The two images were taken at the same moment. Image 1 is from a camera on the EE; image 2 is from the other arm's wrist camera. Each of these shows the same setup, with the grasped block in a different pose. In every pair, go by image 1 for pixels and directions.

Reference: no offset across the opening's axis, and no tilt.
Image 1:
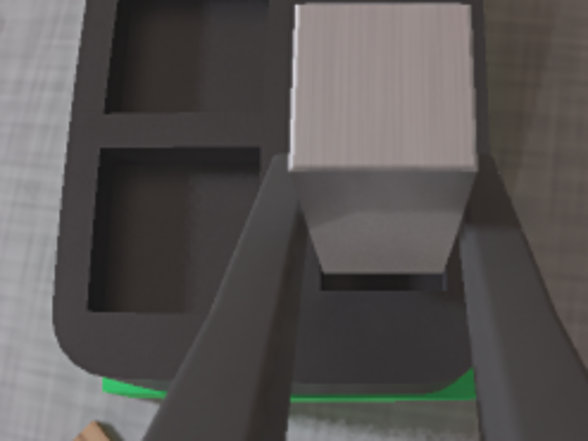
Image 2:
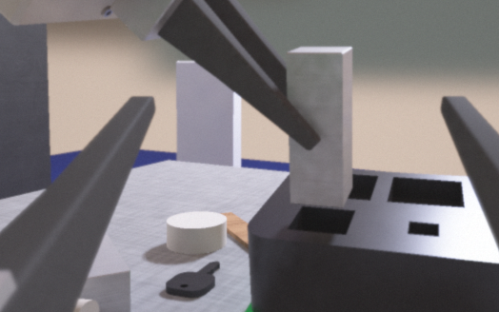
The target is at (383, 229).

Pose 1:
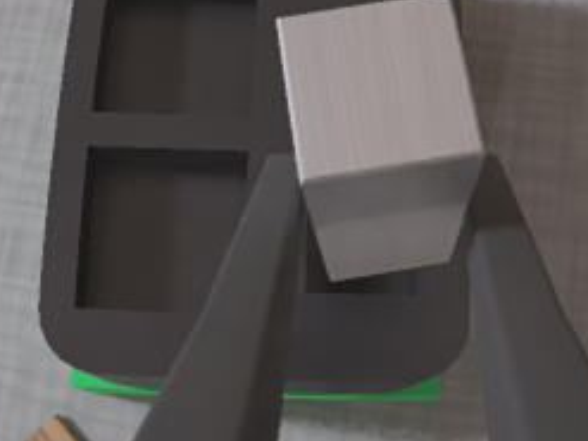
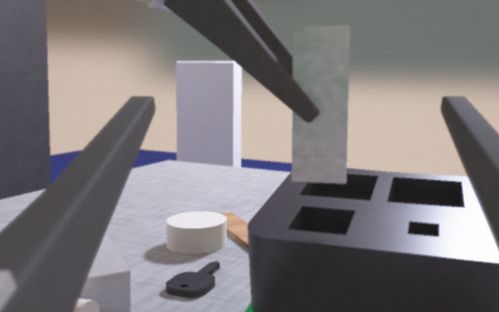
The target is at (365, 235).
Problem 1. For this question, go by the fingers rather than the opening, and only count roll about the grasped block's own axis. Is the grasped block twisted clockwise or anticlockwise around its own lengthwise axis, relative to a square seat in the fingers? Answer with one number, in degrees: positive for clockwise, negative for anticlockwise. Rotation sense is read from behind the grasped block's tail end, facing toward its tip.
-10
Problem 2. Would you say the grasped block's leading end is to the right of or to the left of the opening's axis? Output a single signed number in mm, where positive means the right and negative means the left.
0.4
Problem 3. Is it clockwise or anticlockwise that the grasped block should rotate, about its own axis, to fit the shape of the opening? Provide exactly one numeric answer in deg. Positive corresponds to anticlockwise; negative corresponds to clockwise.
-10
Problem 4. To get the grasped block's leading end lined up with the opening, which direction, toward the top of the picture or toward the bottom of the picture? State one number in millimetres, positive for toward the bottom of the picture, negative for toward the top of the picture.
-0.7
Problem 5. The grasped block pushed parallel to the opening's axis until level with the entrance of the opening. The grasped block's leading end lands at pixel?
(368, 238)

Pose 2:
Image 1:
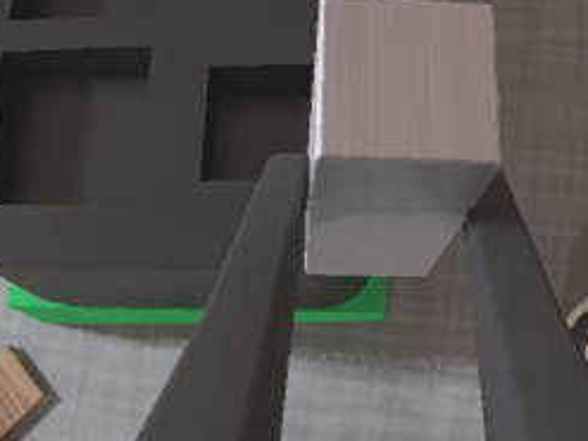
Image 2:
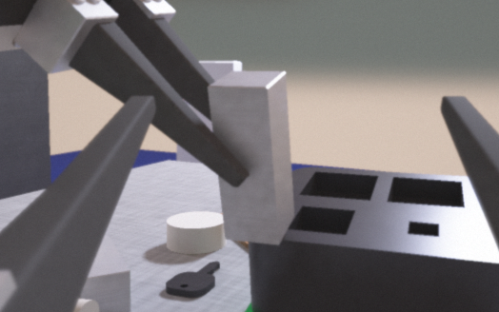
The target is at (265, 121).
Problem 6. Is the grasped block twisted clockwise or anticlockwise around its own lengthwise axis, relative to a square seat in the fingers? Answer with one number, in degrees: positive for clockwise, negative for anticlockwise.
0
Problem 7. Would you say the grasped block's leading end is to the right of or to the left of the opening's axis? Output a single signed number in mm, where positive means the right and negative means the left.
13.8
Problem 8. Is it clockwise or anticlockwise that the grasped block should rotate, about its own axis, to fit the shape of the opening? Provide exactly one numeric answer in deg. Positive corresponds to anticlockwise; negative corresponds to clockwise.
0
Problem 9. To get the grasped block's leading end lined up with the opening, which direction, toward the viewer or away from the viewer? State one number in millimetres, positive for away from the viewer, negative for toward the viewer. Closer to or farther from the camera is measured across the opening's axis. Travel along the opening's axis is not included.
23.7
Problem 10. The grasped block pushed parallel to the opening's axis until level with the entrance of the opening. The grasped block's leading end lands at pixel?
(365, 223)

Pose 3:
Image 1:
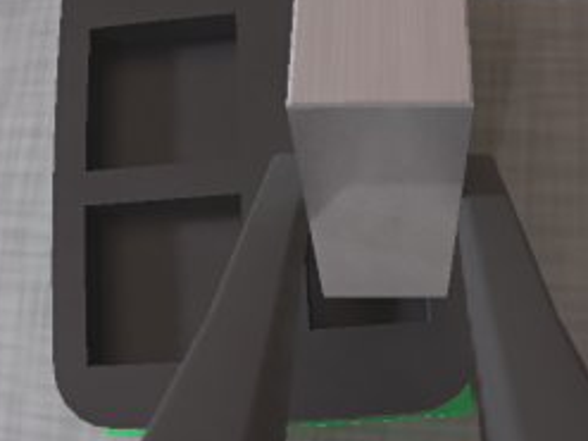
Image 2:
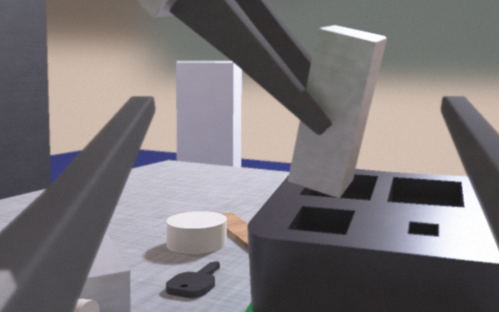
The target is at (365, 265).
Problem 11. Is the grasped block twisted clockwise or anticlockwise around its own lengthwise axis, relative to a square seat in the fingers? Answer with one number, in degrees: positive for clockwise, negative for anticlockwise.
0
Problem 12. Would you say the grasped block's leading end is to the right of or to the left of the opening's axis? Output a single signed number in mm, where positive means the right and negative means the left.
3.7
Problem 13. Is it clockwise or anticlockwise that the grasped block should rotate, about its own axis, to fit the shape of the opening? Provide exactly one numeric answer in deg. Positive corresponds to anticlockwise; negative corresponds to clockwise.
5
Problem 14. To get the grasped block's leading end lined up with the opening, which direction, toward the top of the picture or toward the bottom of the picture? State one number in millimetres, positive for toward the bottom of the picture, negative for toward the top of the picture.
0.8
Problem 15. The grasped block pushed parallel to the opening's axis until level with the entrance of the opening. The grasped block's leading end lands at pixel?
(384, 261)

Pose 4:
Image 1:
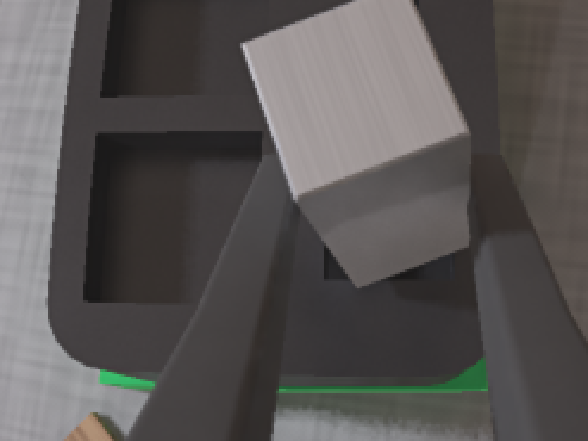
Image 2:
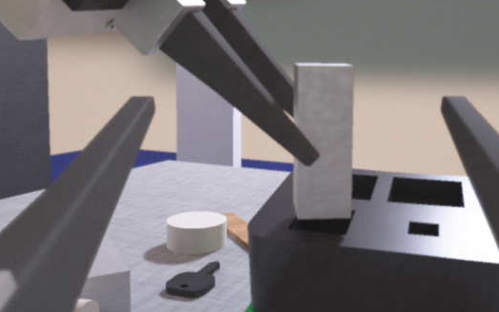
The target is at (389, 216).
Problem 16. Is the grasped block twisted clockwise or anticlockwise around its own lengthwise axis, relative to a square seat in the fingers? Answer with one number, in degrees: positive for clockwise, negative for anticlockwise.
-20
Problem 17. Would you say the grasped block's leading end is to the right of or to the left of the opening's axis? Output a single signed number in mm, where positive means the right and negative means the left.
0.6
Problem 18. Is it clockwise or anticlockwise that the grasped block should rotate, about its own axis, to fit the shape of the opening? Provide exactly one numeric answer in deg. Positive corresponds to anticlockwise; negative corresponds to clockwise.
-20
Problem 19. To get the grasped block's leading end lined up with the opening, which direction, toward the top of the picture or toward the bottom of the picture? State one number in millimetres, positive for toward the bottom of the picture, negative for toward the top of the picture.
-0.6
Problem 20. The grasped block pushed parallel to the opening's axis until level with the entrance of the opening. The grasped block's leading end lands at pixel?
(392, 219)

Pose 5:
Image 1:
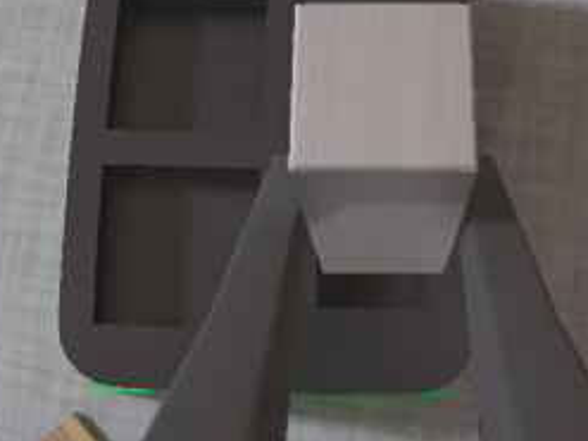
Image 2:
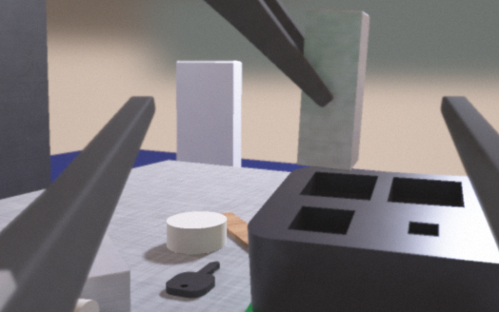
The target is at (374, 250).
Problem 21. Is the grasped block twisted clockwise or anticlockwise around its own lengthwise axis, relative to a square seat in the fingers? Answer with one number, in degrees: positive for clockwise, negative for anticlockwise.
0
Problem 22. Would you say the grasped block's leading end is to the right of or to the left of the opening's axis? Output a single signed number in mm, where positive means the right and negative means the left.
-1.2
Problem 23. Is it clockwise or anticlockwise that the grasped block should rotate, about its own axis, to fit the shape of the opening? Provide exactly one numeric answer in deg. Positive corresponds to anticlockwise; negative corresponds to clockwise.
0
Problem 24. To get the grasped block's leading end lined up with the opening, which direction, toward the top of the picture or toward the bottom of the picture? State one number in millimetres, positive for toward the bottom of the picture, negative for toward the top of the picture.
2.5
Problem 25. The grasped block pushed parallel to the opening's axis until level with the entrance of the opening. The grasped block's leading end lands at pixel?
(369, 238)
